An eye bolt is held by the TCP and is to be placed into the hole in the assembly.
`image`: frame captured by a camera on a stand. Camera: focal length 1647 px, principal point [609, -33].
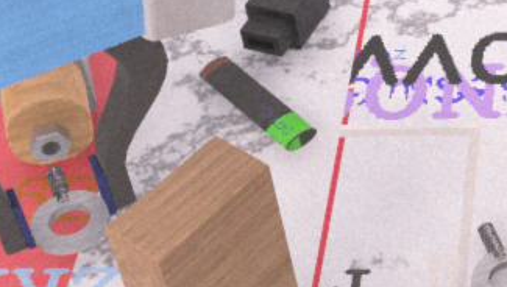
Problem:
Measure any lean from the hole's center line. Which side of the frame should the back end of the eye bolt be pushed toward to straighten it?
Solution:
Left

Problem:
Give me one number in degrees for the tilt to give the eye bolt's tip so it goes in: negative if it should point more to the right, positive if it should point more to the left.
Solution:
-5.7°

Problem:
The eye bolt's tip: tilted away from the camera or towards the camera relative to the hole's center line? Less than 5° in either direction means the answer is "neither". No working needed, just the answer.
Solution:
neither
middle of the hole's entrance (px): [50, 148]
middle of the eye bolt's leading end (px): [54, 172]
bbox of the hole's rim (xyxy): [41, 141, 60, 155]
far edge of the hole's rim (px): [51, 155]
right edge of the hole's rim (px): [60, 146]
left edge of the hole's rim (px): [41, 150]
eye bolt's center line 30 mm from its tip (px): [76, 242]
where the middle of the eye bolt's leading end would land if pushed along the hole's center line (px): [51, 148]
